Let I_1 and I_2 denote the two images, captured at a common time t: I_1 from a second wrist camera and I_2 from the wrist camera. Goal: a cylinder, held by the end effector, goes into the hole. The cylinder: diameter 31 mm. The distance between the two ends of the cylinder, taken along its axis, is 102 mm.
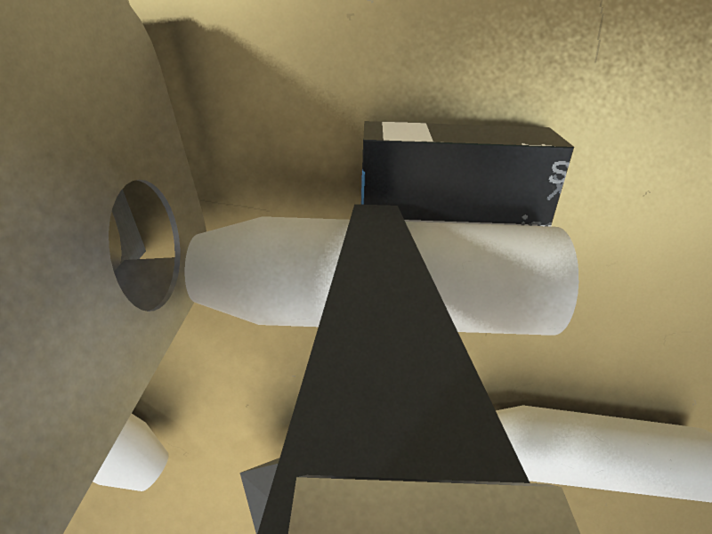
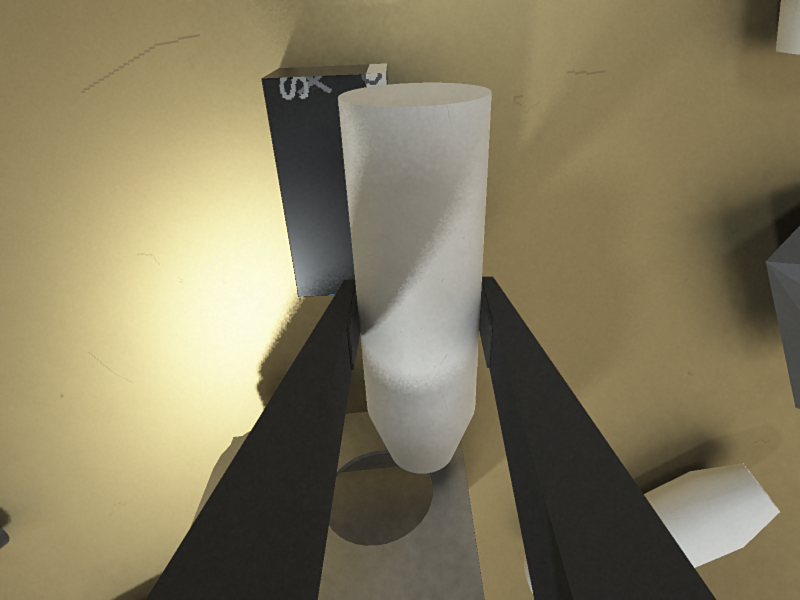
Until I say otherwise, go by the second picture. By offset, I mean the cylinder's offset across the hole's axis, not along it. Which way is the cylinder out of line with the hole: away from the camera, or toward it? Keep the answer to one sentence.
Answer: It is out of line away from the camera.
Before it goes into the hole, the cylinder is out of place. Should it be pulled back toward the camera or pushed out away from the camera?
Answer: Pulled back
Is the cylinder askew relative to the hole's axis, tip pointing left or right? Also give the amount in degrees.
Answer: Left, 6°
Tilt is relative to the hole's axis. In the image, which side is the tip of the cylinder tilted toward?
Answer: Left
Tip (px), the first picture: x=198, y=268
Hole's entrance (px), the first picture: x=149, y=245
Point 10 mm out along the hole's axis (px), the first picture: x=188, y=243
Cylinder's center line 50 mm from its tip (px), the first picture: x=371, y=274
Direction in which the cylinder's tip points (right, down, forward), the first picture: [-1.00, -0.03, 0.00]
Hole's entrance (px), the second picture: x=377, y=493
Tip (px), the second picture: x=421, y=447
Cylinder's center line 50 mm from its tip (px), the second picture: x=418, y=309
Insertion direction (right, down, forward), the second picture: [0.14, 0.85, 0.51]
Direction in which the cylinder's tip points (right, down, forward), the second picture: [0.04, 0.86, 0.51]
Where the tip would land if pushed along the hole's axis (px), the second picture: x=423, y=458
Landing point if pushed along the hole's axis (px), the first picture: x=182, y=269
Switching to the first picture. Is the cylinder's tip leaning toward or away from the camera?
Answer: It's leaning toward the camera.
